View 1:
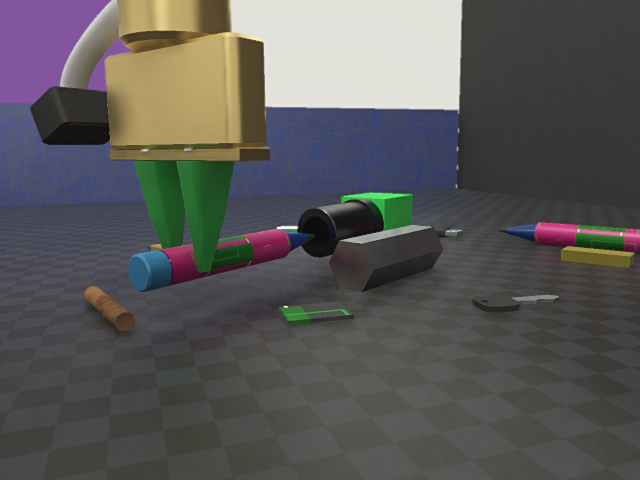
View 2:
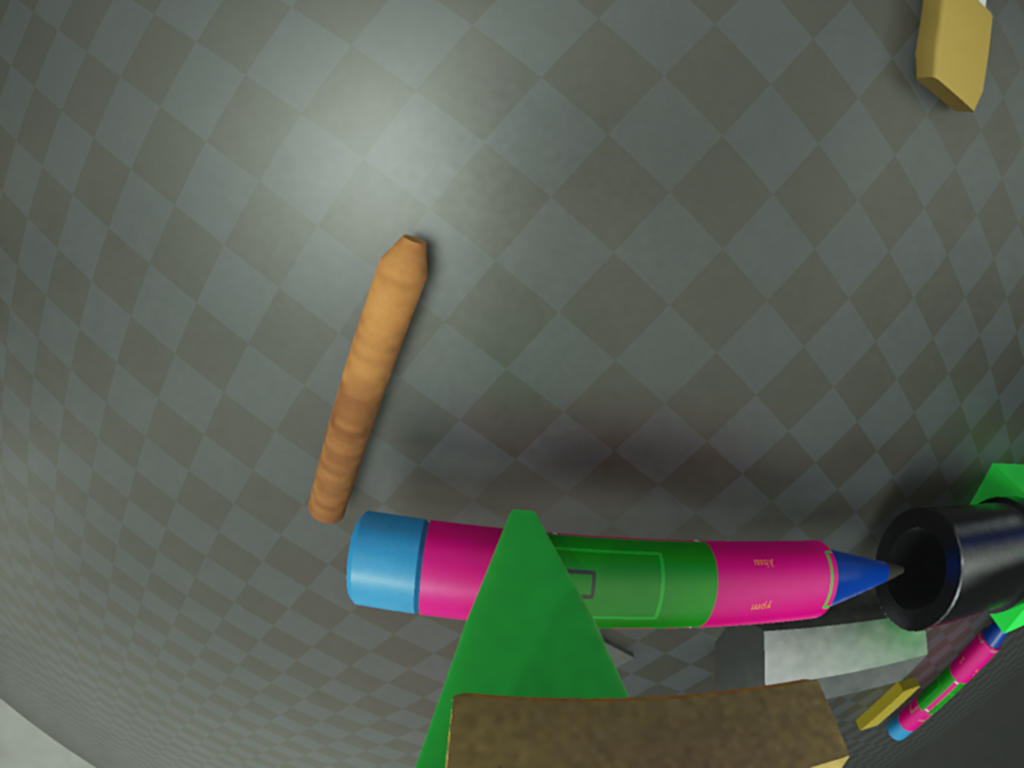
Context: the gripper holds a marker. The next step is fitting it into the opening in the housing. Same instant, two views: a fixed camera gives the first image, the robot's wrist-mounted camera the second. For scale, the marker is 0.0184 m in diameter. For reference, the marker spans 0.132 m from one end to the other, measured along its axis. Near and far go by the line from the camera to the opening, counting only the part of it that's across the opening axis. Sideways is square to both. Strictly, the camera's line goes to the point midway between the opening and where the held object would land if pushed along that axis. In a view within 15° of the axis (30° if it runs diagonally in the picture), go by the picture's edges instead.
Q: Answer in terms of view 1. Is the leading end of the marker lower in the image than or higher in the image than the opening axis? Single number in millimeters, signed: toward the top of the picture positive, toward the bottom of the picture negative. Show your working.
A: Leading end at (313, 236), opening at (316, 233)
Gap along the axis ≈ 3.9 mm
Pushed straight in, it lands at (317, 235)
Its miss has a component of 2.6 px toward the bottom of the picture
Scale that way ≈ 1.49 px/mm
Offset = 2.6 / 1.49 = 1.7 mm
Final answer: -1.7
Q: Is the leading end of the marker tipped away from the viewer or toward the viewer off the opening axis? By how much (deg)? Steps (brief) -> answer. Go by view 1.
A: Leading end at (313, 236)
50 mm back along its center line: (260, 247)
If it were straight, that would be at (260, 247)
The difference has a component of 0.3 px away from the viewer
At about 1.19 px/mm, that's 0.3 / 1.19 = 0.3 mm
Its tail end leans asin(0.3 / 50) = 0° that way
Final answer: 0°
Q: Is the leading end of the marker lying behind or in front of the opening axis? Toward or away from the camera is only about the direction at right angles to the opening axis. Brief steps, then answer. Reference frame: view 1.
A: View 1: leading end at (313, 236), opening at (316, 233)
View 2: leading end at (901, 569), opening at (914, 569)
Let g be the gap along the axis, d the offset away from view 1's camera, and s the offset downward in view 1
s ≈ 1.7 mm
In view 1 it looks 2.0 mm out along the axis: 0.63 g + 0.77 d = 2.0
In view 2 it looks 3.8 mm out along the axis: 0.63 g - 0.44 d + 0.64 s = 3.8
Solving: g = 3.9 mm, d = -0.6 mm
Final answer: in front
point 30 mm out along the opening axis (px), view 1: (286, 239)
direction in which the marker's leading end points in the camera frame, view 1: [0.62, -0.13, 0.78]
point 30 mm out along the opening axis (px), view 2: (839, 579)
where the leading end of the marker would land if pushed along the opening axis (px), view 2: (910, 568)
